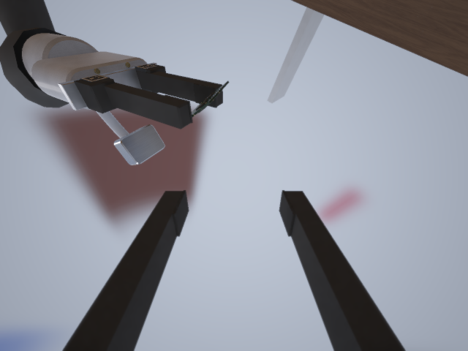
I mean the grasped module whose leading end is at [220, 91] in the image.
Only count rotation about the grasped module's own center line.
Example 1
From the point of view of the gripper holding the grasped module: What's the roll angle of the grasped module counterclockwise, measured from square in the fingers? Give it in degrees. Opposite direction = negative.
-11

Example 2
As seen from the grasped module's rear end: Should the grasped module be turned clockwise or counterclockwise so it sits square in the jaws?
counterclockwise

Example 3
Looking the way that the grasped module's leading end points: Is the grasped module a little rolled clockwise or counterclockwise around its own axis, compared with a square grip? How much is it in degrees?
11° clockwise
